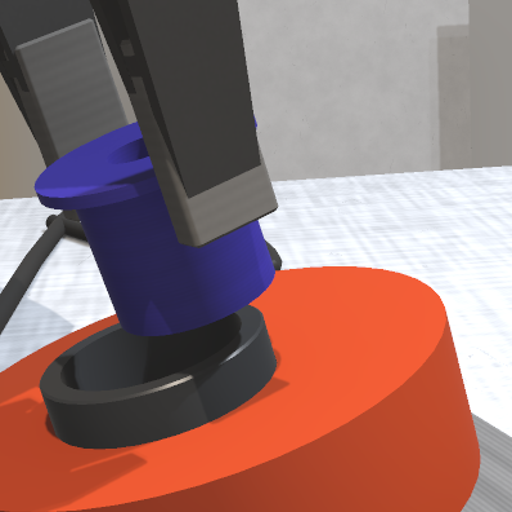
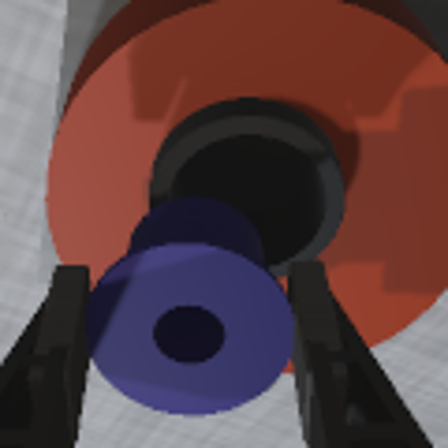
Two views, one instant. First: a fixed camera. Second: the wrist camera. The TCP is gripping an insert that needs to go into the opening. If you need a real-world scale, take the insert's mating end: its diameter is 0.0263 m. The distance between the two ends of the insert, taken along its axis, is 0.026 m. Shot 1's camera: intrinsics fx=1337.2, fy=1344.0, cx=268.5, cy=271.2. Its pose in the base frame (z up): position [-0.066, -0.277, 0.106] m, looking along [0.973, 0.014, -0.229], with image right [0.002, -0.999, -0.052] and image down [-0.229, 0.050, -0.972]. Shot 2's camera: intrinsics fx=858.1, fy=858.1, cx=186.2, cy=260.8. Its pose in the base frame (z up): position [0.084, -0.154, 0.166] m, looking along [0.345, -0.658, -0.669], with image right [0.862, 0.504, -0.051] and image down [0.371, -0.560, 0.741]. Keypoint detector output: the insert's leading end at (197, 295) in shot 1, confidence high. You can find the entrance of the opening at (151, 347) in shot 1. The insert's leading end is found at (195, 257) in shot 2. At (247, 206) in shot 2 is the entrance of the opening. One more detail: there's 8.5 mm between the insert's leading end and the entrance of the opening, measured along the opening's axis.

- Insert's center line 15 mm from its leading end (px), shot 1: (166, 210)
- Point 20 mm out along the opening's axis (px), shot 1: (115, 236)
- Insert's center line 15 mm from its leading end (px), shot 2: (191, 299)
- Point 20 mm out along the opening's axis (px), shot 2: (252, 264)
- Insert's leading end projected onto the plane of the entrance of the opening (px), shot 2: (195, 233)
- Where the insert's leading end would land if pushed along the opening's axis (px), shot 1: (211, 342)
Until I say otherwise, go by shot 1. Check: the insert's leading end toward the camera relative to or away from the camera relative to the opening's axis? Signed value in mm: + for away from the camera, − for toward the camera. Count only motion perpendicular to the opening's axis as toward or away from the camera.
-7
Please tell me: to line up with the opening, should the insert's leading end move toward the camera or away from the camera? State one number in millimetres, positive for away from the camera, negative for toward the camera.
7
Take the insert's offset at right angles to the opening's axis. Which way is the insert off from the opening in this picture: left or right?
right
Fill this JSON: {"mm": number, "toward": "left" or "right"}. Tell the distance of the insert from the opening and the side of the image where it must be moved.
{"mm": 10, "toward": "left"}
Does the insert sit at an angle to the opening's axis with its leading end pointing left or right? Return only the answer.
Right
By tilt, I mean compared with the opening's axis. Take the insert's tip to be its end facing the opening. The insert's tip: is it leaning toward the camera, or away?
away
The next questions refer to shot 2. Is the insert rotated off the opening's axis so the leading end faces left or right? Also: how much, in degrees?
Right, 2°
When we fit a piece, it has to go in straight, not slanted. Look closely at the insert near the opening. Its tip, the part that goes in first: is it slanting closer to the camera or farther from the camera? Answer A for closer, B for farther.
B
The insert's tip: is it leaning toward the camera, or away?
away
